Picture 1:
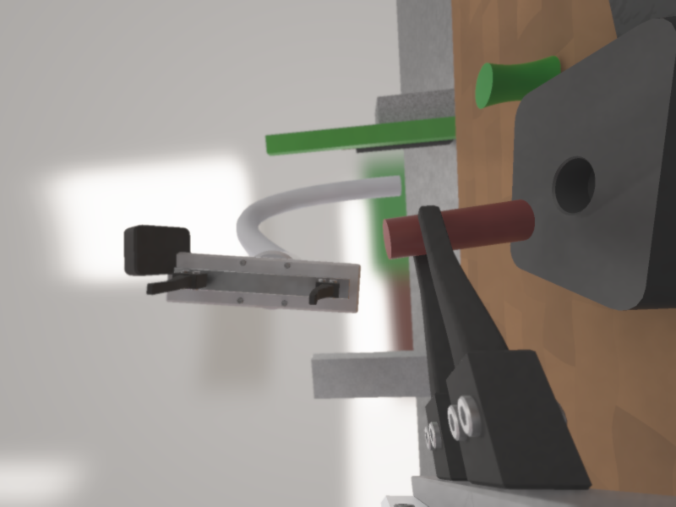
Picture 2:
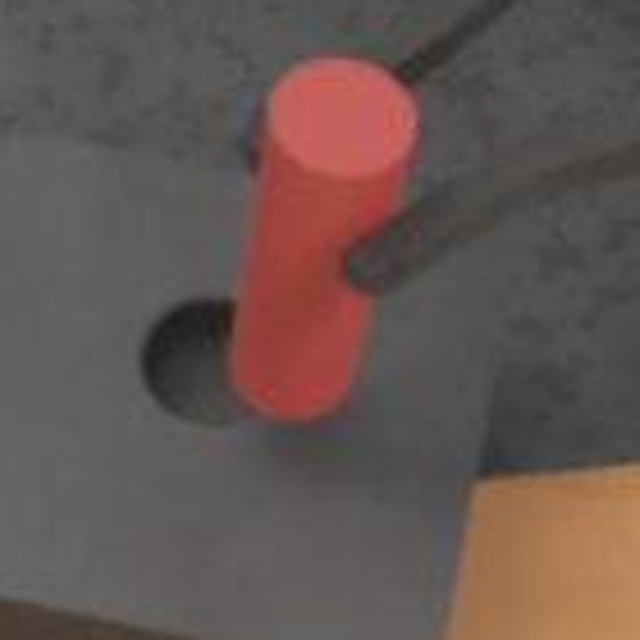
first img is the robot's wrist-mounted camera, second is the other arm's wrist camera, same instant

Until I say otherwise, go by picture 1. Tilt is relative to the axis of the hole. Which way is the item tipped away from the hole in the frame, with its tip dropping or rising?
rising
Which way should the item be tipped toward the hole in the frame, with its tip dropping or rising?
dropping
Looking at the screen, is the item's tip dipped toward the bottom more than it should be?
No
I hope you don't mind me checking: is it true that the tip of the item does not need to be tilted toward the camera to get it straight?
No
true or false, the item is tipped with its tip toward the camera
false
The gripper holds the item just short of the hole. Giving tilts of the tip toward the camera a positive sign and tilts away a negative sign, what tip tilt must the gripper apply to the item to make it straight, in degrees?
+4°
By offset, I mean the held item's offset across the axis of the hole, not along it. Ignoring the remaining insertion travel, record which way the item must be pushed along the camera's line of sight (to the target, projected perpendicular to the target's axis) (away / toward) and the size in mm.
Toward, 5.5 mm
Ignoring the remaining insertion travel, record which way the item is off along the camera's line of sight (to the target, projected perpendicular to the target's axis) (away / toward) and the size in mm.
Away, 5.5 mm
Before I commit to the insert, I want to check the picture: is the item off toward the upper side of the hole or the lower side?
It's off toward the lower side in the picture.
